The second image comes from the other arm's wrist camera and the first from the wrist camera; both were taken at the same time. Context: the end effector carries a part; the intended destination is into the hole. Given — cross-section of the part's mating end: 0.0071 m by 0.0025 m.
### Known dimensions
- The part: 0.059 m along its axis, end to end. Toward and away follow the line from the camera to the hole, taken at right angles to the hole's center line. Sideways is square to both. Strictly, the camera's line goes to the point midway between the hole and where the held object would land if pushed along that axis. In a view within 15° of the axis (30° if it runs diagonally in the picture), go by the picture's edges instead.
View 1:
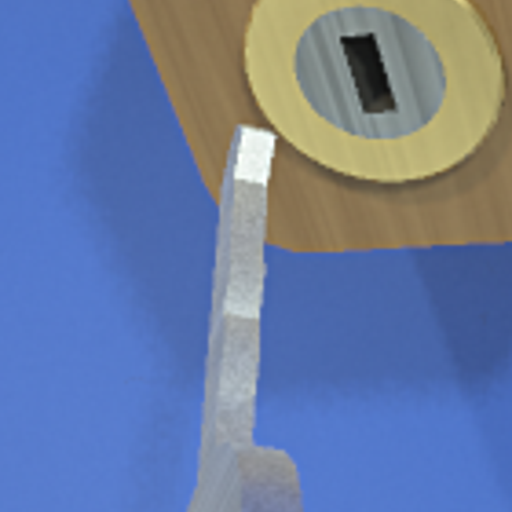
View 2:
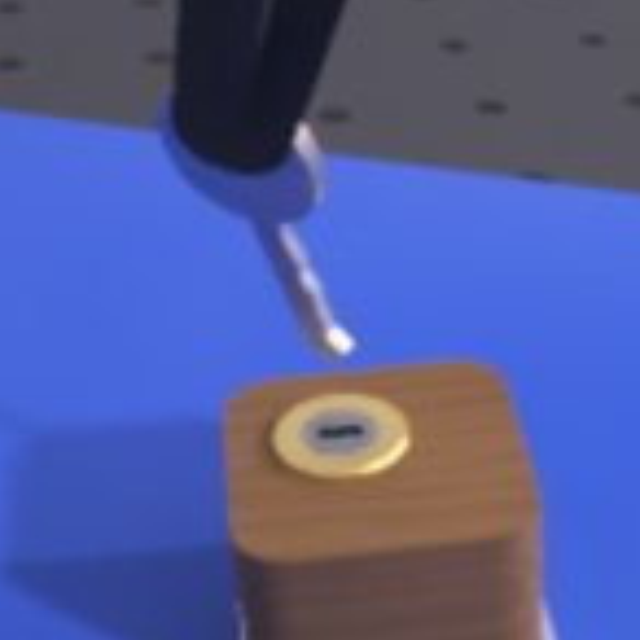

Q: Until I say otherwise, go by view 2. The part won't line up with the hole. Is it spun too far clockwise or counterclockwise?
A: It's spun 36° too far clockwise.

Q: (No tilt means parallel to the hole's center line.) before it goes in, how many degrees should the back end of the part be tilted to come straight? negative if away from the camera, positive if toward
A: -12°

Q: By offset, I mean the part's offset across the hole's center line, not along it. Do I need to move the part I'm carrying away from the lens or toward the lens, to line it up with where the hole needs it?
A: I need to move it toward the lens.

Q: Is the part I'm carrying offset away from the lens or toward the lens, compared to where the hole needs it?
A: It's offset away from the lens.

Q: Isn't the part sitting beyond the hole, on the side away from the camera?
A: Yes

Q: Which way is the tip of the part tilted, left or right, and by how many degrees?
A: Right, 15 degrees

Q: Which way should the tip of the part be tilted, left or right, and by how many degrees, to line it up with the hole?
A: Left, 15 degrees

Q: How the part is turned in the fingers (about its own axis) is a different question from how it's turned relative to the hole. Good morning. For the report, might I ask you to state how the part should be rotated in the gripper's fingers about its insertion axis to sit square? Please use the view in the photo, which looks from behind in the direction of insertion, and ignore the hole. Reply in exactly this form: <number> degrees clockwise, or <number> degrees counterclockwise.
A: 12 degrees counterclockwise
